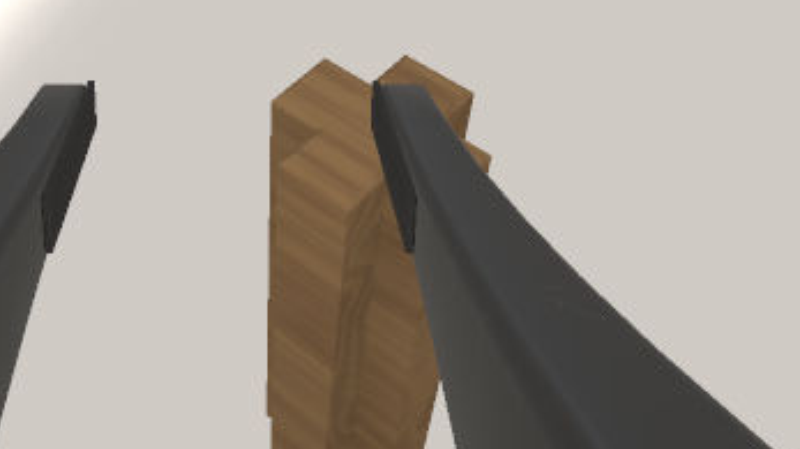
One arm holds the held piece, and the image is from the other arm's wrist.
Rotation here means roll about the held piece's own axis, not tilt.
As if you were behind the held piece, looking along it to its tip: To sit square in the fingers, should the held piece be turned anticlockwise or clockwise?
clockwise
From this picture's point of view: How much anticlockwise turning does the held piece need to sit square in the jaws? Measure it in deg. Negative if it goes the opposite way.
16
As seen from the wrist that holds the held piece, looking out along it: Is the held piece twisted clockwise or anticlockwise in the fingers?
anticlockwise
